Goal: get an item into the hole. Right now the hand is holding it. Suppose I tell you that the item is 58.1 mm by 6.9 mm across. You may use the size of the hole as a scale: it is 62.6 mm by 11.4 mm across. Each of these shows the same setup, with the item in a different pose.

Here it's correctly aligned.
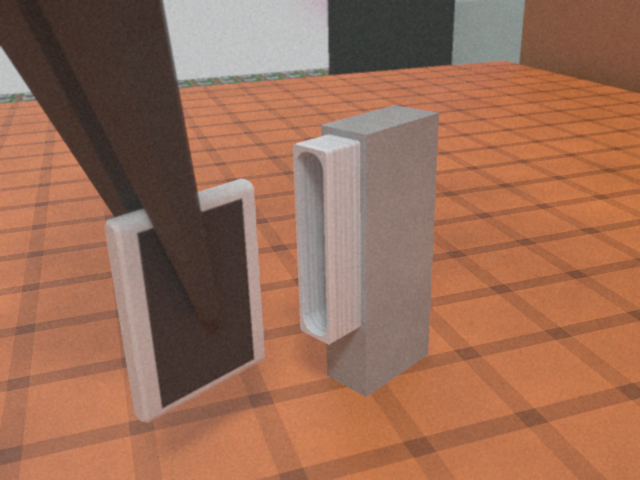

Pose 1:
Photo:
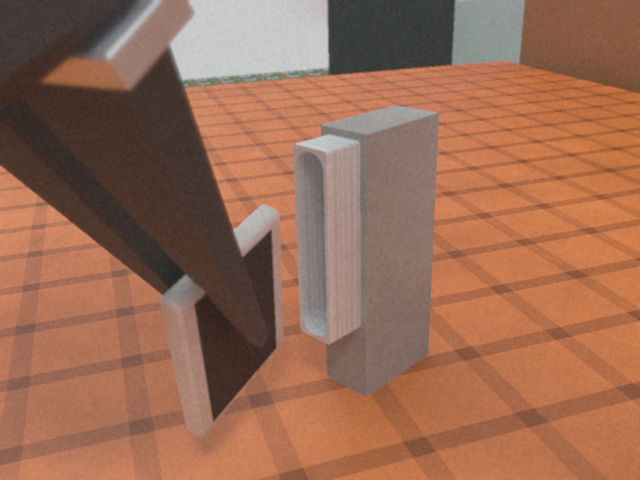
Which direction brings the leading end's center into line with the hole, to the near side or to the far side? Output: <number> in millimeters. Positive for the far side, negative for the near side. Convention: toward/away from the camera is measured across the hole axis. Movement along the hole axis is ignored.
-2.1
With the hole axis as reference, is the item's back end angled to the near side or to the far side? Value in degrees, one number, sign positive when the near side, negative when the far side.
1
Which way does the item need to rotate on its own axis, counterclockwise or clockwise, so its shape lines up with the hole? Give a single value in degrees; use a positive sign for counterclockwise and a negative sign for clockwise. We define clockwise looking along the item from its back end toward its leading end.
14
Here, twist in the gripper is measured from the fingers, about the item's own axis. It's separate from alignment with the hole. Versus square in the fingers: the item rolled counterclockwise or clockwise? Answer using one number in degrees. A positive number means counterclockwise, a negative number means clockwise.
-14
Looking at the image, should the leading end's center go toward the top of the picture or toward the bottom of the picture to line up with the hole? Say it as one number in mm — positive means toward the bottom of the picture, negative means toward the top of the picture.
-3.8
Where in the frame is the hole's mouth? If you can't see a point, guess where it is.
(312, 248)
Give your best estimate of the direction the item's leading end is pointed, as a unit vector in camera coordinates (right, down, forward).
[0.53, -0.56, 0.63]
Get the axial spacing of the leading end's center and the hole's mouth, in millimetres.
16.4 mm
